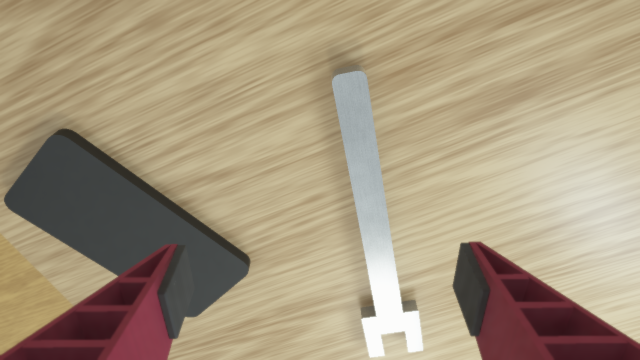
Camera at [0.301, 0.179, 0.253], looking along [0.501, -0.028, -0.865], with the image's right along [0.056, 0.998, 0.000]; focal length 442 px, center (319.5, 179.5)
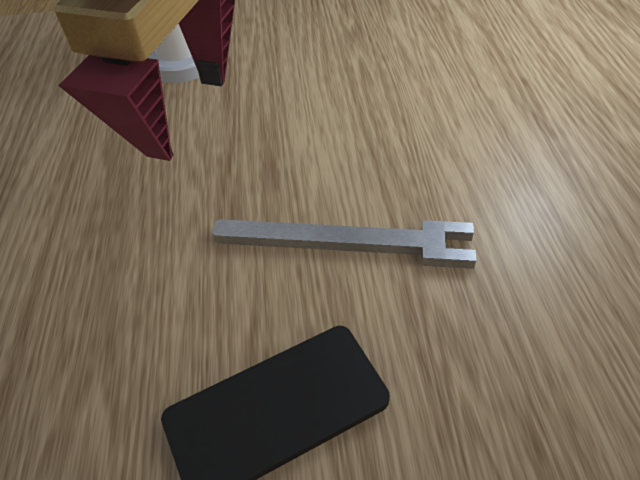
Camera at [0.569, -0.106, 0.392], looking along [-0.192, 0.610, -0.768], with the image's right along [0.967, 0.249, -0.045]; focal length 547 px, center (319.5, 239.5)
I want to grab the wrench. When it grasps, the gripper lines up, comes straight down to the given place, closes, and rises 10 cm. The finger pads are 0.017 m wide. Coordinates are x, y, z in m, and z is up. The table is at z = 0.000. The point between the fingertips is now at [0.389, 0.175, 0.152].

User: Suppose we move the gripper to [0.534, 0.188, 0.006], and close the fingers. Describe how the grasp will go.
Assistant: It's held firmly, and lifts cleanly.

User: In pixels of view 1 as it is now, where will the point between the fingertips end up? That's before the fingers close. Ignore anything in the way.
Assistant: [349, 282]
